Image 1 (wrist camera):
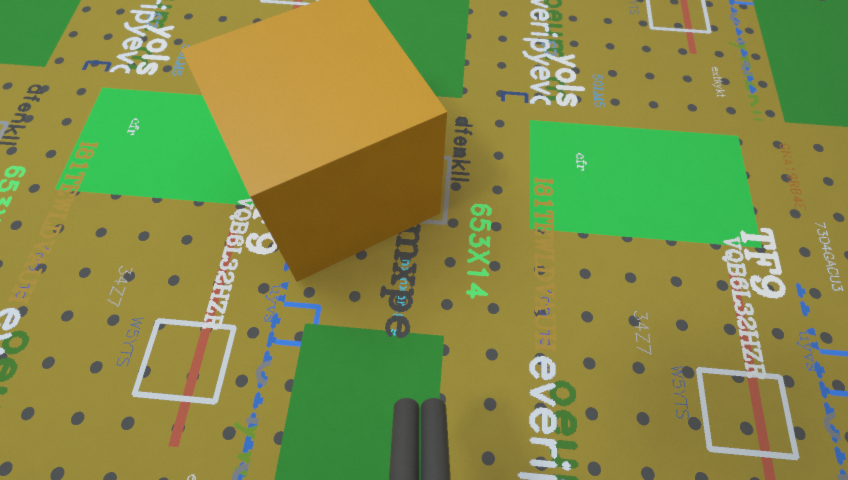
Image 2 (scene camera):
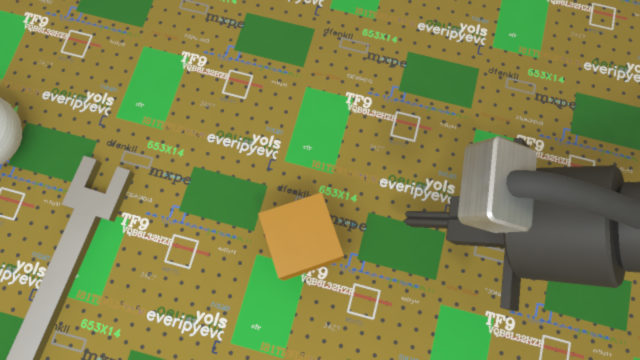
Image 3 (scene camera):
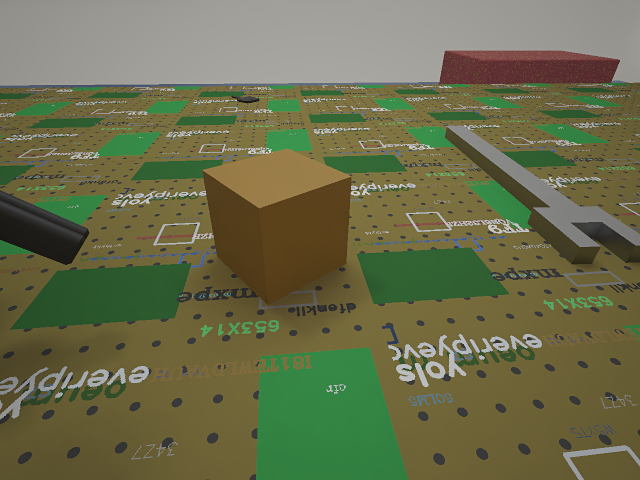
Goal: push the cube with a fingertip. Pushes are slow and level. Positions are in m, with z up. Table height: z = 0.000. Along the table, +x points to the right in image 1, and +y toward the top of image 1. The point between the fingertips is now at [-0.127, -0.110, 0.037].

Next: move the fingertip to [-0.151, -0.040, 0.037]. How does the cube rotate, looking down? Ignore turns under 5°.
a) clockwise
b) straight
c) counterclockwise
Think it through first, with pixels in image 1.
The push goes from [419, 420] to [330, 148].
In image 1, it goes mostly up.
The center of mass is at [325, 141]. Projected to the push's height, it's at [319, 116].
The push's line passes through the center of mass.
Pushing up, through the center of mass, slides it with almost no turn.
Answer: b

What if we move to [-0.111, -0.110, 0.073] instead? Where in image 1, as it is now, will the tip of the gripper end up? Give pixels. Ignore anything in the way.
[521, 385]

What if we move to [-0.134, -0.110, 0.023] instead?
[388, 429]

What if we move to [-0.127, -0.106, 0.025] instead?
[419, 409]

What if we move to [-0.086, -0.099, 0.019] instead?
[583, 386]
